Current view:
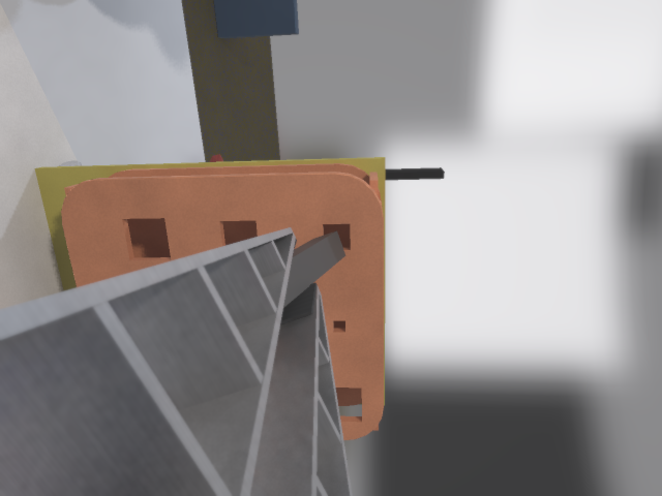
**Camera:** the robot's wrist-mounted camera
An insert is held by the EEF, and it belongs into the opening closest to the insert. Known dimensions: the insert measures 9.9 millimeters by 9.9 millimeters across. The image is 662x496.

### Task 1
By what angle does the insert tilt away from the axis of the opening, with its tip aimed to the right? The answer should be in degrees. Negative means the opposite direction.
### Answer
14
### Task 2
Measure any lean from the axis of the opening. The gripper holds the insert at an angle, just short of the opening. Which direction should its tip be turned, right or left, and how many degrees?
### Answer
Left, 14 degrees
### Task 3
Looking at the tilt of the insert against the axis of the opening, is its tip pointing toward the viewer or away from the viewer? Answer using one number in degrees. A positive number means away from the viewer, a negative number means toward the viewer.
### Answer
2
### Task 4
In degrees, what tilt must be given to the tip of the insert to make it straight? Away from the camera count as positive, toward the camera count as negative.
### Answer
-2°
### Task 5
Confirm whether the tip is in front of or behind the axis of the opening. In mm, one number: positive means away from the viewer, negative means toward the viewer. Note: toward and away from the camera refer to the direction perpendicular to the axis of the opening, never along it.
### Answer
4
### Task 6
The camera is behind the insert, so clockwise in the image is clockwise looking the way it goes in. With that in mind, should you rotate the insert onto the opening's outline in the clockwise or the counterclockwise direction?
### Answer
Rotate it in the clockwise direction.
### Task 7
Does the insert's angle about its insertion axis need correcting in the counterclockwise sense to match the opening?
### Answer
No.
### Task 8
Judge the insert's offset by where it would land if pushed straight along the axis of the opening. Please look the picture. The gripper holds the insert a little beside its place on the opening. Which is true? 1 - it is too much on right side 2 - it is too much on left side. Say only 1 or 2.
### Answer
2
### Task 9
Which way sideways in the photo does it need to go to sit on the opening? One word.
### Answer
right
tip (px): (329, 247)
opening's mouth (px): (336, 237)
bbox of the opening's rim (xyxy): [322, 224, 350, 250]
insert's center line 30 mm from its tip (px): (300, 266)
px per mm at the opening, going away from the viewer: 2.5
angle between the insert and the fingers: 18 deg
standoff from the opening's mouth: 2 mm
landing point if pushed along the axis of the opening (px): (330, 245)
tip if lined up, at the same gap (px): (336, 238)
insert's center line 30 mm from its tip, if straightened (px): (321, 276)
